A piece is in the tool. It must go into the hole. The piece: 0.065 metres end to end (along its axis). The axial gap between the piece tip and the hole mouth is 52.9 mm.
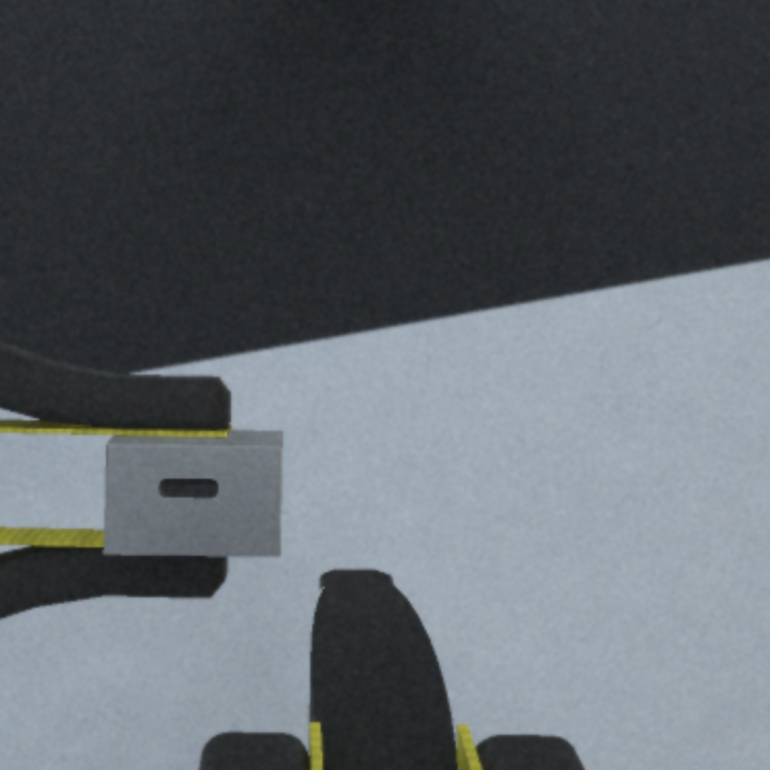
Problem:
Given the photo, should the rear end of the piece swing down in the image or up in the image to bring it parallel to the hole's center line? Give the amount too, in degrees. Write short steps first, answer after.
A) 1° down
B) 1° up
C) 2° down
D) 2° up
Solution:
Tip at (355, 574)
30 mm back along its center line: (370, 674)
If it were straight, that would be at (371, 659)
The difference has a component of 15.4 px down in the image
At about 11.63 px/mm, that's 15.4 / 11.63 = 1.3 mm
Its rear end leans asin(1.3 / 30) = 2° that way, so its tip points up in the image
Answer: D
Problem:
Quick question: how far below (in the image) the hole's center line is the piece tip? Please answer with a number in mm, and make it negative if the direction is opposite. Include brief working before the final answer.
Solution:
Tip at (355, 574), hole at (188, 488)
Gap along the axis ≈ 52.9 mm
Pushed straight in, it lands at (337, 485)
Its miss has a component of 1.8 px up in the image
Scale that way ≈ 6.95 px/mm
Offset = 1.8 / 6.95 = 0.3 mm
Answer: -0.3
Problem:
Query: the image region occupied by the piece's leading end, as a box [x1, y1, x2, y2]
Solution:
[331, 568, 378, 581]
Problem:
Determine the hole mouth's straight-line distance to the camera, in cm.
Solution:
21.4 cm
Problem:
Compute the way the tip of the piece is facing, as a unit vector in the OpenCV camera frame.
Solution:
[-0.02, 0.01, 1.00]
